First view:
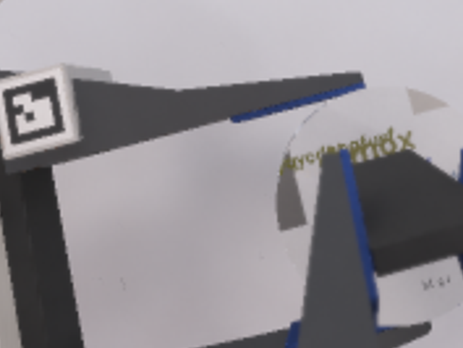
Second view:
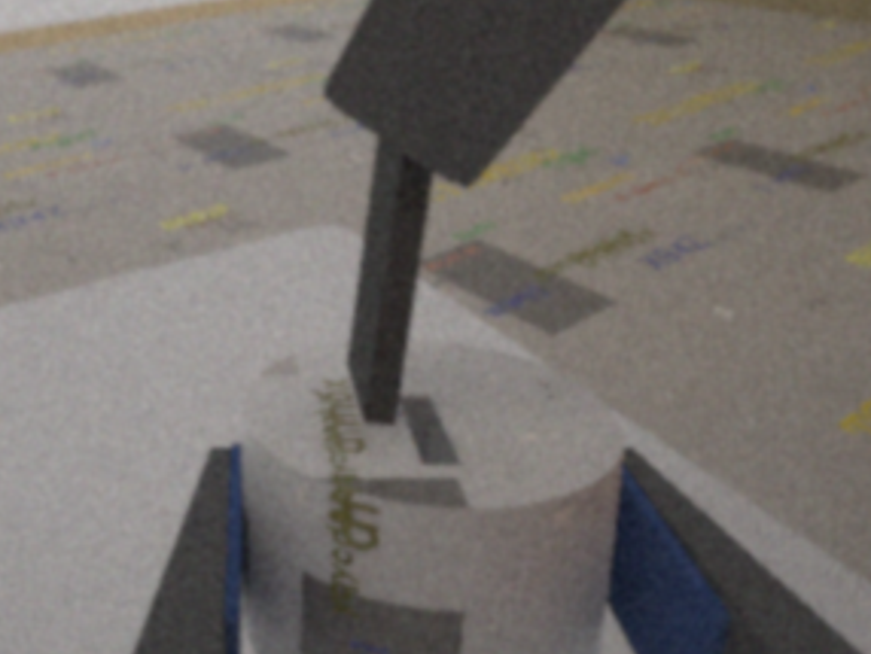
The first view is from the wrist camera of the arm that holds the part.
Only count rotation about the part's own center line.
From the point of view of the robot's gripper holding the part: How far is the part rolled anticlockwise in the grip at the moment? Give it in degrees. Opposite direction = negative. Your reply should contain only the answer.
14

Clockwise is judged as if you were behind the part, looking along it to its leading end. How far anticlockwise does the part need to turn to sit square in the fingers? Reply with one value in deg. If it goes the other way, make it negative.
-14

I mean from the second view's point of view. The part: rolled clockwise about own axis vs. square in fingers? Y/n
no

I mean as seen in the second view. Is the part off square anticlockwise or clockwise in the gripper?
anticlockwise
